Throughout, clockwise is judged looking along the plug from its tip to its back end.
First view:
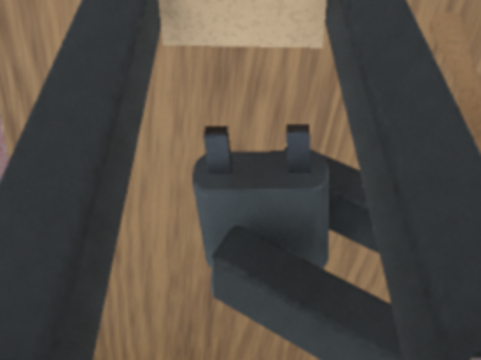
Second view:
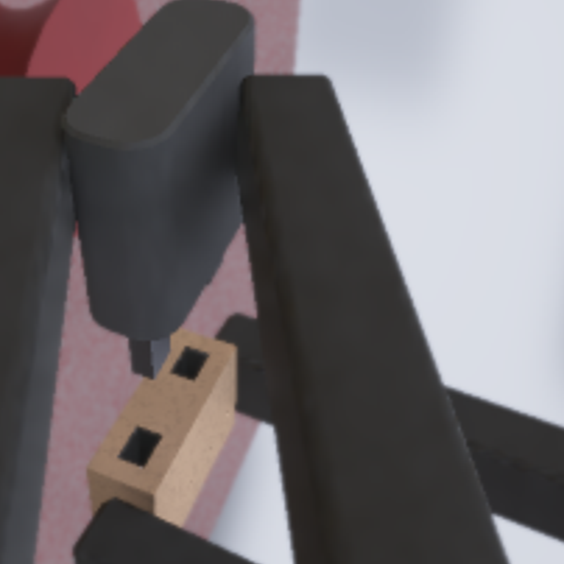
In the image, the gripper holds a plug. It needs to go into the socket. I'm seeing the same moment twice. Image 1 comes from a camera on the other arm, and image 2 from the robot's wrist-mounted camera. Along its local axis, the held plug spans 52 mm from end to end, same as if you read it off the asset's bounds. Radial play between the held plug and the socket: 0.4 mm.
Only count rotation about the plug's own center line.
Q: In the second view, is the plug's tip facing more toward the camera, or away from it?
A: away
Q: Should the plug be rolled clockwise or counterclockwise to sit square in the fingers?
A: clockwise
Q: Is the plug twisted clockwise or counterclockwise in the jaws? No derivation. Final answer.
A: counterclockwise
